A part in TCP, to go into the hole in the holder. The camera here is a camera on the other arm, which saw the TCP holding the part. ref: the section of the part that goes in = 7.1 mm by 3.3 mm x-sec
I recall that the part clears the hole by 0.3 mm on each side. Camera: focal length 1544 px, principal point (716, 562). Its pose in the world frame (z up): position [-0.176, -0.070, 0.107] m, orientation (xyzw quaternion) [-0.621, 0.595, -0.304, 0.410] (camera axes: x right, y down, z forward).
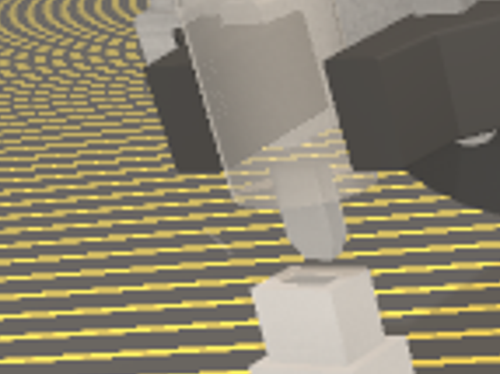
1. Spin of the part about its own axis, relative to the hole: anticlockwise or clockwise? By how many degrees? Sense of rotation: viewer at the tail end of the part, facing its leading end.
Can't tell exactly from this view: probably between 5.0 deg clockwise and 25.0 deg anticlockwise. I'd look again from closer, or from another side.
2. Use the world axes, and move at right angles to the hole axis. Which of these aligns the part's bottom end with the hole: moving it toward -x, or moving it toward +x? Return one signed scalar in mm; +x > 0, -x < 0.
-1
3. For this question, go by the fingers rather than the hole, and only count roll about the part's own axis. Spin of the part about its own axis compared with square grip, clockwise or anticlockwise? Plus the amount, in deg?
Unclear from this view: somewhere between 23.0 deg clockwise and 7.0 deg anticlockwise. I'd look again from closer, or from another side.
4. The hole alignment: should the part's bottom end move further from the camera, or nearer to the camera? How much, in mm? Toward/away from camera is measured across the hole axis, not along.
0 mm
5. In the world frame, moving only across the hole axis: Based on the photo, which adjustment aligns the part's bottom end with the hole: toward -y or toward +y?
+y
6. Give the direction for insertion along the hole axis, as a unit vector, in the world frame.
[0.00, 0.00, -1.00]
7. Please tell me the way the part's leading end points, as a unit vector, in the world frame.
[0.04, -0.01, -1.00]
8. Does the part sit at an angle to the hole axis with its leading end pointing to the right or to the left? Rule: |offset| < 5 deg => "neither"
neither
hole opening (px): (309, 278)
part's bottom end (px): (323, 256)
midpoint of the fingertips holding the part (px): (271, 118)
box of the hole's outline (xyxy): [277, 273, 342, 284]
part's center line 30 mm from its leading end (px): (261, 21)
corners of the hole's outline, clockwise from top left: (277, 282), (295, 273), (342, 274), (325, 284)
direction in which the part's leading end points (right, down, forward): [0.12, 0.85, 0.51]
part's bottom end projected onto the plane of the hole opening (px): (327, 274)
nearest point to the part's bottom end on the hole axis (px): (305, 260)
